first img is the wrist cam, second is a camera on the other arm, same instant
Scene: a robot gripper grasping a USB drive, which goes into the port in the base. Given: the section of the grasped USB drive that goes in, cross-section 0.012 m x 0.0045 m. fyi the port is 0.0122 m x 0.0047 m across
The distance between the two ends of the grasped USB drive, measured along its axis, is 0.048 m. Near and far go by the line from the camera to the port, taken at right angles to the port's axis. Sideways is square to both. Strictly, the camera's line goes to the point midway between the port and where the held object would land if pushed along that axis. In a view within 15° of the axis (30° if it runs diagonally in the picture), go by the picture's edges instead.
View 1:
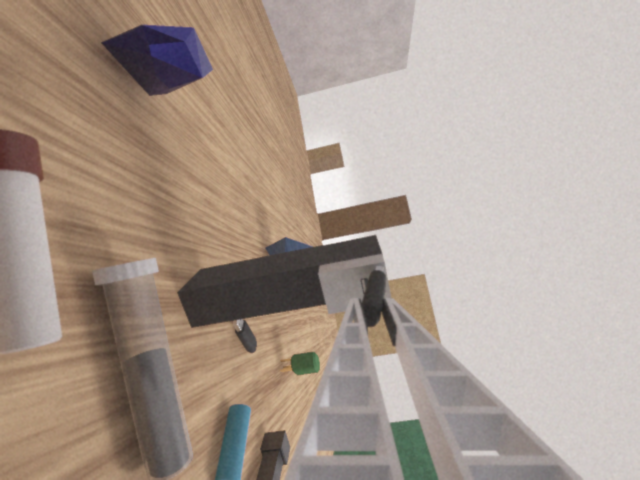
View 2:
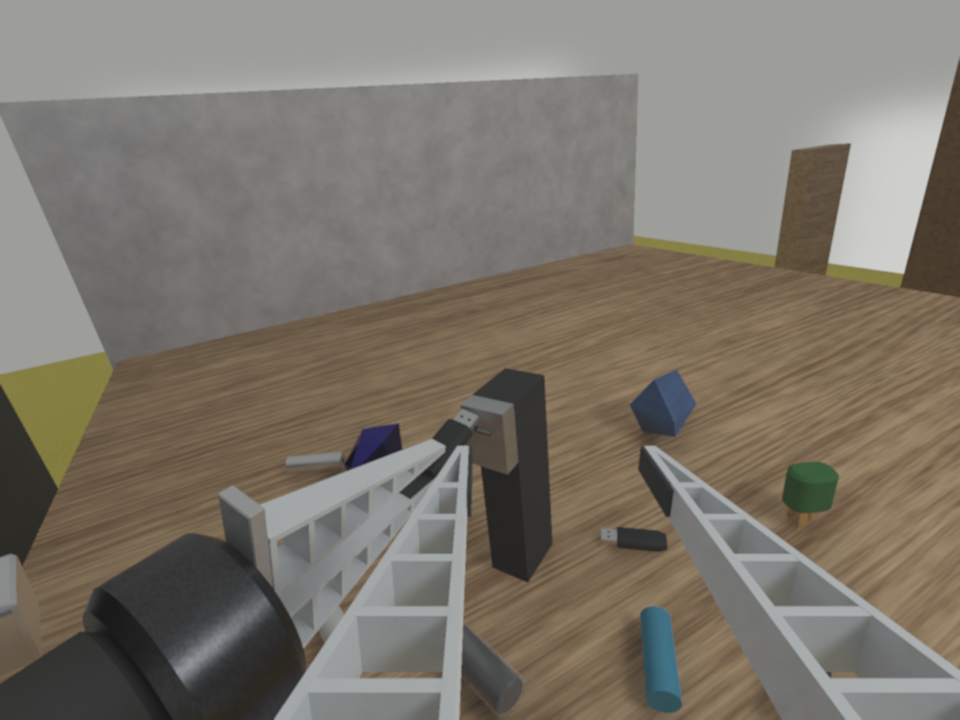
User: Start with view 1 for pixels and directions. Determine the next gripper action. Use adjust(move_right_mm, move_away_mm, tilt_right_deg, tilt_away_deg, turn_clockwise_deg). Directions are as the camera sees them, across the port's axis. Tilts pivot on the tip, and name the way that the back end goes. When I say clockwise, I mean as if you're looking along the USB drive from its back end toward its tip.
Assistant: adjust(-10.3, 7.0, 12, 1, -13)
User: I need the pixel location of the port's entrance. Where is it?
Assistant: [365, 286]
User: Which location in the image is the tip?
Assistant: [379, 274]
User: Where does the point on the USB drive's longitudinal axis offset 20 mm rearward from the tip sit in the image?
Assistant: [376, 289]
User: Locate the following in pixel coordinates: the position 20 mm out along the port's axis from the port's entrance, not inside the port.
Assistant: [367, 302]
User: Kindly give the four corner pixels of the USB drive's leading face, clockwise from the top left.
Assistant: [376, 265], [383, 266], [382, 283], [375, 282]
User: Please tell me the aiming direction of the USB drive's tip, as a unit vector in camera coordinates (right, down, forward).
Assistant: [0.27, -0.34, 0.90]
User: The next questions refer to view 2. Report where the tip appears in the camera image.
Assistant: [470, 414]
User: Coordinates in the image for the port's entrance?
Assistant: [482, 430]
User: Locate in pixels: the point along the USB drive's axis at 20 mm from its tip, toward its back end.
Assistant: [452, 436]
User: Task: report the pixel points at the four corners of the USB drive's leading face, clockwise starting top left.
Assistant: [462, 408], [478, 415], [479, 420], [462, 413]
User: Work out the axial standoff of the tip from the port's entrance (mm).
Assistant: 0.8
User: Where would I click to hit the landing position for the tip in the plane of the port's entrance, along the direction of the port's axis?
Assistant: [471, 414]
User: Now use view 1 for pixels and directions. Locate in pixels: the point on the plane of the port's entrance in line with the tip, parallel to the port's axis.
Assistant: [379, 274]
